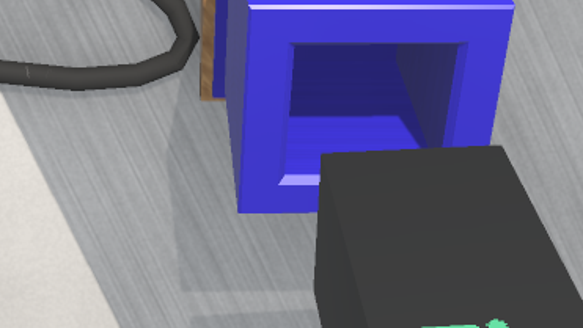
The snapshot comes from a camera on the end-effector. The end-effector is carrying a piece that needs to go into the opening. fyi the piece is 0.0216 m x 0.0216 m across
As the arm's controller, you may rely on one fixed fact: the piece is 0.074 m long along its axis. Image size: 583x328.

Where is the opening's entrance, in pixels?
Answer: (370, 116)
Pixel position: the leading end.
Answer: (404, 219)
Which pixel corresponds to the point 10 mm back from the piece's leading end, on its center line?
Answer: (425, 280)
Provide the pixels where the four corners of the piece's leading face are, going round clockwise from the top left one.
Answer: (320, 152), (501, 144), (481, 280), (313, 289)
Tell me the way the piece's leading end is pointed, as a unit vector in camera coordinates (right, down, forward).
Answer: [-0.06, -0.43, 0.90]
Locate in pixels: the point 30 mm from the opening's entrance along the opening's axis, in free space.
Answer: (419, 277)
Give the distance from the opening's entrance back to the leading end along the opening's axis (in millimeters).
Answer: 20
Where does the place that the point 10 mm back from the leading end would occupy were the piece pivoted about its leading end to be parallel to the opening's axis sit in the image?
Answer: (423, 280)
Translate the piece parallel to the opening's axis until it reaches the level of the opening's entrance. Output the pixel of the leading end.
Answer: (374, 121)
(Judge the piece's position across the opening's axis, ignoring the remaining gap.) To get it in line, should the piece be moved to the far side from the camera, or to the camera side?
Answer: To the camera side, 1 mm.
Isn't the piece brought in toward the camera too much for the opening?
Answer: No
